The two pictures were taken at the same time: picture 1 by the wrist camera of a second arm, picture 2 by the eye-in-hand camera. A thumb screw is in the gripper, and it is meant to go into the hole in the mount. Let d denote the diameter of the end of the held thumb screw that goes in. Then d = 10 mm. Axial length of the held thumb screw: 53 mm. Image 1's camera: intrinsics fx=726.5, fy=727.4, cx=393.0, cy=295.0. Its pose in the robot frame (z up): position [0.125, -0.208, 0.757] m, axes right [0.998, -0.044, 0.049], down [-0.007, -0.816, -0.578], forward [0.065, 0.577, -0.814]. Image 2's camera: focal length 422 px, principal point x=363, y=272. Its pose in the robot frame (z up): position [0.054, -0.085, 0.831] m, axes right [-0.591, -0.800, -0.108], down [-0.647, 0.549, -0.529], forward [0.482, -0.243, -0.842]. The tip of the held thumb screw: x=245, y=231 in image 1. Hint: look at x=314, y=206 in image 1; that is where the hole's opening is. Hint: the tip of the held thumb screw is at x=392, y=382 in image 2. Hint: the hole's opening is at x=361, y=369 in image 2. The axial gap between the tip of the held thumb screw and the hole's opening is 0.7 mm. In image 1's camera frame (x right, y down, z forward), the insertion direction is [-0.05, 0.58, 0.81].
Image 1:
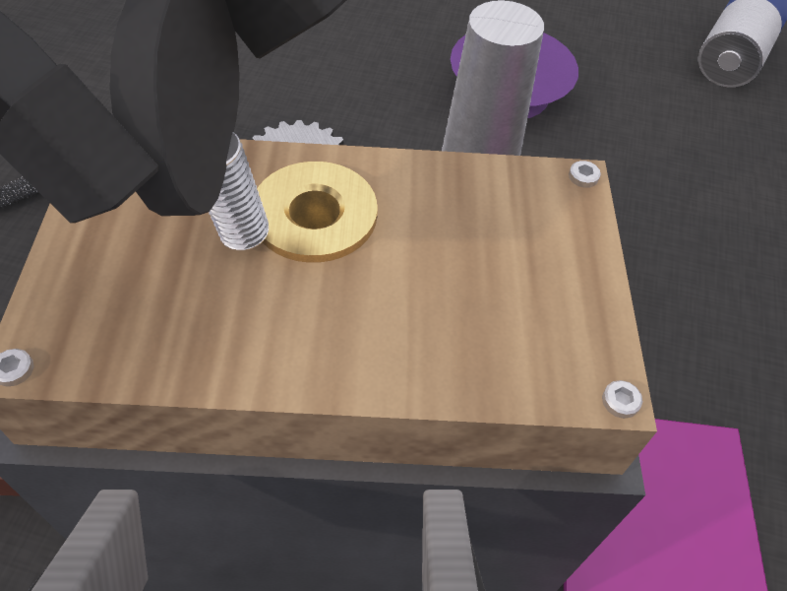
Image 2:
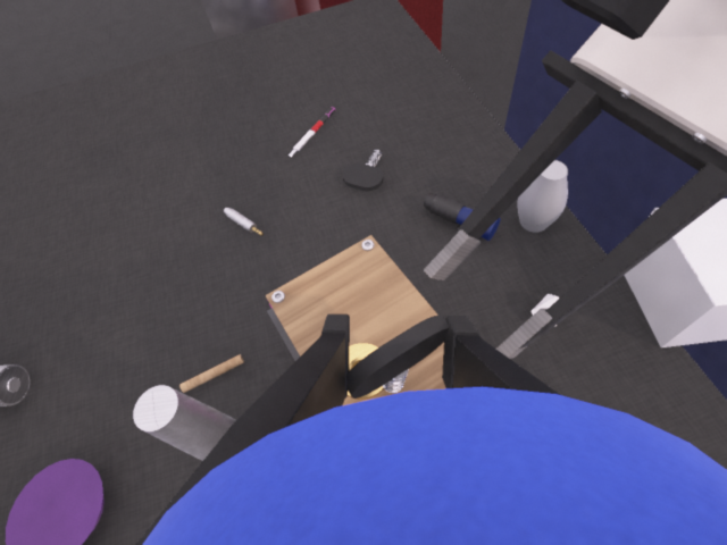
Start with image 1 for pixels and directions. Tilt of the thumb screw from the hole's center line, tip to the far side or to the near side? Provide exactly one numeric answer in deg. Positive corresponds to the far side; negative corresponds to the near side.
2
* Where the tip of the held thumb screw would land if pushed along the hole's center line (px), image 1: x=245, y=233
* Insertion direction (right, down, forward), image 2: [0.11, 0.53, 0.84]
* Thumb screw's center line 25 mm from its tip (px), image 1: x=209, y=140
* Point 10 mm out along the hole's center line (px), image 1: x=312, y=170
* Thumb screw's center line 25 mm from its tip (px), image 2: x=396, y=366

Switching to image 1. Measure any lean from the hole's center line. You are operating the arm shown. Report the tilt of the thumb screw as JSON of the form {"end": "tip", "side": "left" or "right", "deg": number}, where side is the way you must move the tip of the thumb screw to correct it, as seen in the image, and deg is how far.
{"end": "tip", "side": "left", "deg": 7}

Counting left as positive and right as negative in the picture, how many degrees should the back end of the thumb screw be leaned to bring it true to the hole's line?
-7°

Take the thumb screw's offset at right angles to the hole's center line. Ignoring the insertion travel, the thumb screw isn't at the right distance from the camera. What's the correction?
Move it farther from the camera.

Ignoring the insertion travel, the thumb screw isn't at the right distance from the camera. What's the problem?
It's too close to the camera.
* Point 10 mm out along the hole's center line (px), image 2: x=359, y=362
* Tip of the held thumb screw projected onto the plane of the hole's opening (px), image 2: x=392, y=382
